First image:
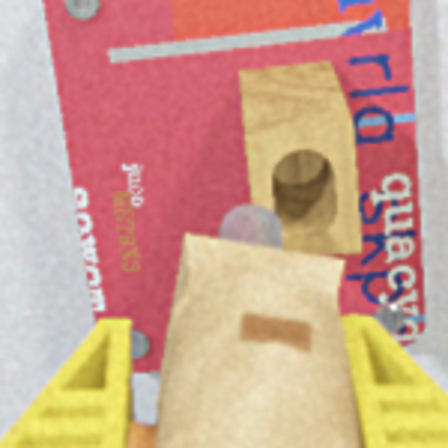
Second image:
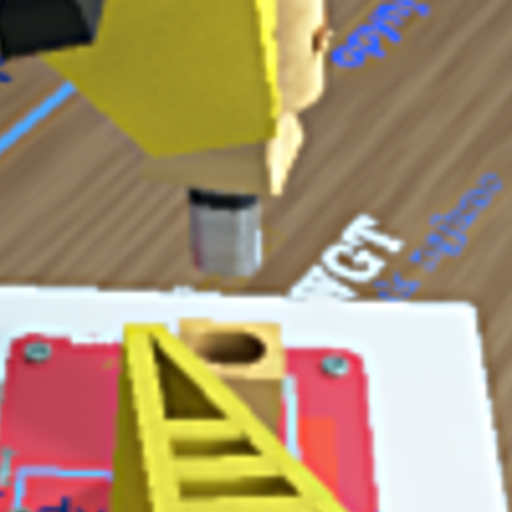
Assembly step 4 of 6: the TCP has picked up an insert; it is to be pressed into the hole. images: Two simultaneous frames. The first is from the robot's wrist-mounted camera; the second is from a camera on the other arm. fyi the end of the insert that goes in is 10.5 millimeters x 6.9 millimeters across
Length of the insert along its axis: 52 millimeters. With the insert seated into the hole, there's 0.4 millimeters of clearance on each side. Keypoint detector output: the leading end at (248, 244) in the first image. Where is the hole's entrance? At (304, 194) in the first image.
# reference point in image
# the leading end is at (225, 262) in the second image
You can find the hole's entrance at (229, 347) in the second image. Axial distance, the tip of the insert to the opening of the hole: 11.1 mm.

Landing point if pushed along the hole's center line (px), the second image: (221, 315)
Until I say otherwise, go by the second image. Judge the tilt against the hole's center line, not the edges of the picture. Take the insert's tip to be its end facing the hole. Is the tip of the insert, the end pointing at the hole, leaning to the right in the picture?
Yes
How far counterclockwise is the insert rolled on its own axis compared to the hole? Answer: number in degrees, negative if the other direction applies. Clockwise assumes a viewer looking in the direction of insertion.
-16
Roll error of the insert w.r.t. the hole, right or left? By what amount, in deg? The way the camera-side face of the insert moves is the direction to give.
Left, 16°
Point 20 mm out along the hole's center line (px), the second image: (237, 249)
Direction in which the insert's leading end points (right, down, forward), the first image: [0.06, -0.48, 0.88]
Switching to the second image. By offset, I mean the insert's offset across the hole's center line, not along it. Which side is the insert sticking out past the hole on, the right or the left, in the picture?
left
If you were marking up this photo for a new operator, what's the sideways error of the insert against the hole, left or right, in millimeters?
Left, 1.6 mm
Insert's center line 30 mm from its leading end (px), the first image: (244, 396)
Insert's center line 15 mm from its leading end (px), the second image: (222, 182)
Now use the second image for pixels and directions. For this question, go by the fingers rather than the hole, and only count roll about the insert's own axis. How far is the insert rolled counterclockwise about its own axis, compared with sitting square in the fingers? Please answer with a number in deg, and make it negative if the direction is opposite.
-10
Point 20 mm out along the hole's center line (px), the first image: (317, 259)
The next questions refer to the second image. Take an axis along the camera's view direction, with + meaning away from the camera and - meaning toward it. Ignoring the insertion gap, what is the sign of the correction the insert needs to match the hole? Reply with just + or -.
-
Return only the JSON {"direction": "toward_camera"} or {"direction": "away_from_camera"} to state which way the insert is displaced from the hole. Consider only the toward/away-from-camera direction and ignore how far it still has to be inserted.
{"direction": "away_from_camera"}
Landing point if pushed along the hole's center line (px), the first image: (245, 209)
